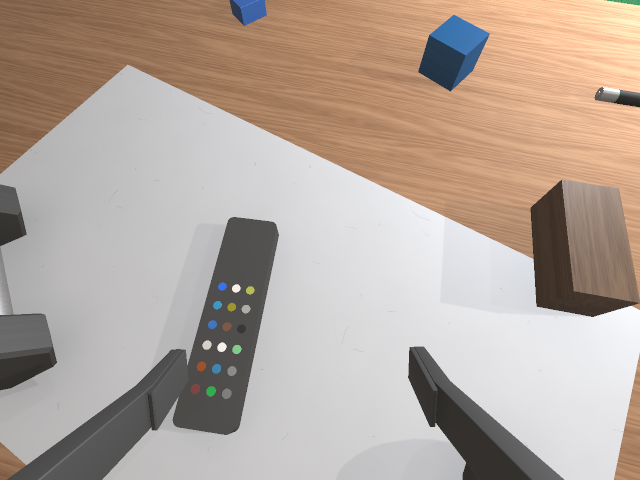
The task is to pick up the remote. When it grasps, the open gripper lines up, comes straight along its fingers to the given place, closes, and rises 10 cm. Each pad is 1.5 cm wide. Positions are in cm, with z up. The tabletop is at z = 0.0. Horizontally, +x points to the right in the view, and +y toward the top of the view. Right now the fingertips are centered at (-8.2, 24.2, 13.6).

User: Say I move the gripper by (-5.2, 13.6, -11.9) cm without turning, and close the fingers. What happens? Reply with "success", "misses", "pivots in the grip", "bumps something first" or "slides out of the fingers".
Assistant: success

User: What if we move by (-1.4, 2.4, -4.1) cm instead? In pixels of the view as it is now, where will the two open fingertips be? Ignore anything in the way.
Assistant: (194, 326) and (363, 324)

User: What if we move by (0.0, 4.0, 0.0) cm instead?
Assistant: (200, 279) and (400, 277)
